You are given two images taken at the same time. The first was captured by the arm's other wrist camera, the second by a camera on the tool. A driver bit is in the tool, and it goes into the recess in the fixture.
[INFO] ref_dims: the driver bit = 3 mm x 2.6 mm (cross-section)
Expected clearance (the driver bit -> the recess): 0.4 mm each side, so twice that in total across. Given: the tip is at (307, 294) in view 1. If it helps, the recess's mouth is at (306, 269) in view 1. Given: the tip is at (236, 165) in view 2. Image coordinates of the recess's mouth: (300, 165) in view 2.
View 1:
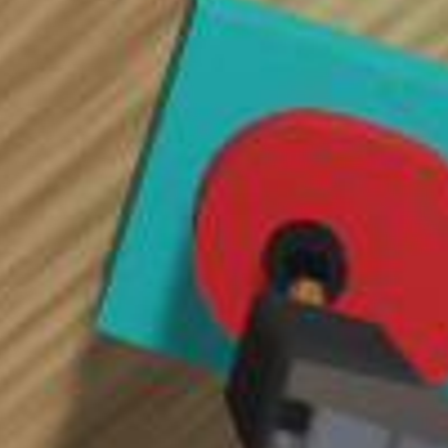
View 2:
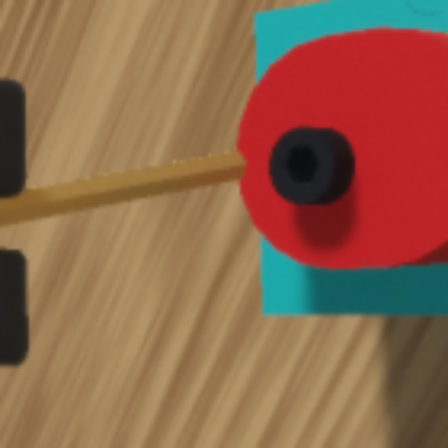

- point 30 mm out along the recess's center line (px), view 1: (329, 362)
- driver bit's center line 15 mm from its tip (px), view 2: (119, 187)
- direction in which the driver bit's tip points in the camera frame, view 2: [0.80, -0.20, 0.57]
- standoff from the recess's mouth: 9.6 mm
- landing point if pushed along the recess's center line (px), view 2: (296, 166)
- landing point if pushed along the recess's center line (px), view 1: (300, 268)
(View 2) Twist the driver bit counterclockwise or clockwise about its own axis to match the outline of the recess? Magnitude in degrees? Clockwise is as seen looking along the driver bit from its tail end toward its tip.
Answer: Can't tell exactly from this view: probably between 16° clockwise and 13° counterclockwise. A closer look or another angle would help.
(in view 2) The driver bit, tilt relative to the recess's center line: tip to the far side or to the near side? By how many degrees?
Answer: near side, 6°
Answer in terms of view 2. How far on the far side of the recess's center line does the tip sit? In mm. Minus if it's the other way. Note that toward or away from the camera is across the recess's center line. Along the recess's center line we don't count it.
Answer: 0.5
